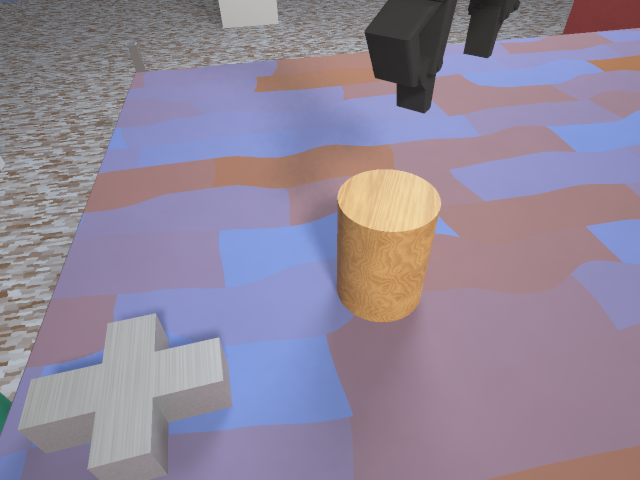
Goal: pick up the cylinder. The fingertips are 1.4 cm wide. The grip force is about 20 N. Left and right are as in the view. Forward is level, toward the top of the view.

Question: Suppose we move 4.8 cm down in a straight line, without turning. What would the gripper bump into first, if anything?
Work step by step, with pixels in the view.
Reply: Path of the gripper's tip: [448, 77] to [433, 160]
Height above the table: 16.1 cm to 11.3 cm
Nothing is in the way.
Answer: Nothing
